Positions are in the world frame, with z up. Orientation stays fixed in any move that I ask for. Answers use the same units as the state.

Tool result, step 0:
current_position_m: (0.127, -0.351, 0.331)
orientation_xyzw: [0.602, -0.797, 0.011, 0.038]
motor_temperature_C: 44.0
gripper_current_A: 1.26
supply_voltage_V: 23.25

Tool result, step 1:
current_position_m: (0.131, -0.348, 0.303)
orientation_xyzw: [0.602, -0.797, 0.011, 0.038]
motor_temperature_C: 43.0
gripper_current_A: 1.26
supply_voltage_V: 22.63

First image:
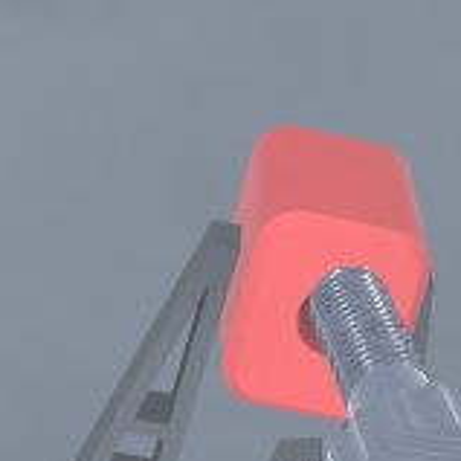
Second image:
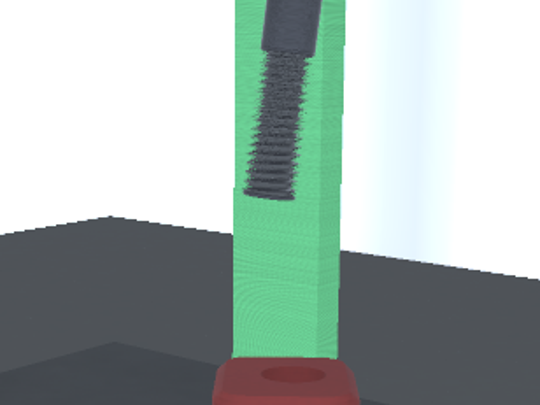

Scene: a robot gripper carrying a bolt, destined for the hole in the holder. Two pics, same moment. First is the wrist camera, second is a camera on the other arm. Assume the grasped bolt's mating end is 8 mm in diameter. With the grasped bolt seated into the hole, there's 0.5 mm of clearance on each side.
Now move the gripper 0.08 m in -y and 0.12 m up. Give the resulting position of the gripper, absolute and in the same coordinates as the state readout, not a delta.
(0.131, -0.428, 0.423)
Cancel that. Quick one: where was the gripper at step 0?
(0.127, -0.351, 0.331)
